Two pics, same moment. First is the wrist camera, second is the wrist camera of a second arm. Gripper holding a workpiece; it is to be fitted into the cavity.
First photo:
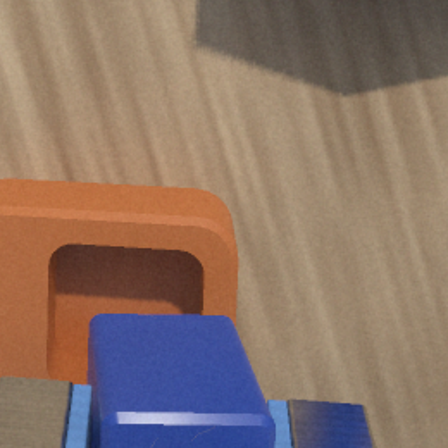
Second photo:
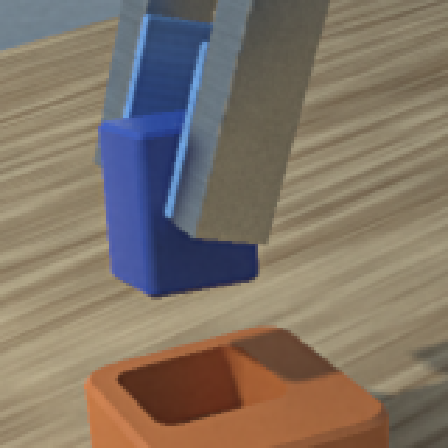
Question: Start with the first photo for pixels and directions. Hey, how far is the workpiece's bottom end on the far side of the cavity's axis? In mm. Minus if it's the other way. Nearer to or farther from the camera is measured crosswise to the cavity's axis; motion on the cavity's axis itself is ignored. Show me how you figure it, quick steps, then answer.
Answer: The first photo: leading end at [158, 377], cavity at [124, 321]
The second photo: leading end at [184, 279], cavity at [200, 383]
Let g be the gap along the axis, d the offset away from the first photo's camera, and s the offset to the right in the first photo
s ≈ 5.8 mm
In the first photo it looks 7.1 mm out along the axis: 0.38 g + 0.93 d - 0.04 s = 7.1
In the second photo it looks 18.3 mm out along the axis: 0.9 g + 0.14 d + 0.42 s = 18.3
Solving: g = 17.5 mm, d = 0.7 mm
Answer: 0.7

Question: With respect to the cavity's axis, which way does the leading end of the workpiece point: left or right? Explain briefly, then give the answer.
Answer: Leading end at [158, 377]
10 mm back along its center line: [167, 415]
If it were straight, that would be at [157, 410]
The difference has a component of 10.4 px right
At about 7.51 px/mm, that's 10.4 / 7.51 = 1.4 mm
Its tail end leans asin(1.4 / 10) = 8° that way, so its leading end points left
Answer: left

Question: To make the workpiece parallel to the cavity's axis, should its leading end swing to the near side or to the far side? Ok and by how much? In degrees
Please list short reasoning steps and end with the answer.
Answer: Leading end at [158, 377]
10 mm back along its center line: [167, 415]
If it were straight, that would be at [157, 410]
The difference has a component of 4.4 px to the far side
At about 6.99 px/mm, that's 4.4 / 6.99 = 0.6 mm
Its tail end leans asin(0.6 / 10) = 3° that way, so its leading end points to the near side
Answer: far side, 3°
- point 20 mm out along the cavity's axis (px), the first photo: [117, 375]
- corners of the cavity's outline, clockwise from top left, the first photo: [48, 242], [205, 251], [199, 400], [45, 388]
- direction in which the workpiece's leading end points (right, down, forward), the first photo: [0.01, -0.21, 0.98]
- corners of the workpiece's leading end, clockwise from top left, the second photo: [115, 277], [212, 260], [256, 280], [153, 298]
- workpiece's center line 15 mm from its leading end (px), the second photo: [177, 194]
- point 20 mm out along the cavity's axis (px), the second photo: [190, 278]
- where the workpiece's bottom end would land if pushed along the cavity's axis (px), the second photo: [192, 370]
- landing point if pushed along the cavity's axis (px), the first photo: [160, 329]

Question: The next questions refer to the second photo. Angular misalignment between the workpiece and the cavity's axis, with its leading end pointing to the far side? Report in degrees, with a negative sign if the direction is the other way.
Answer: -9

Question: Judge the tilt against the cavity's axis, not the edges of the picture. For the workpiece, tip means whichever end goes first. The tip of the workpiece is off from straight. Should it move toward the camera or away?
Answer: away
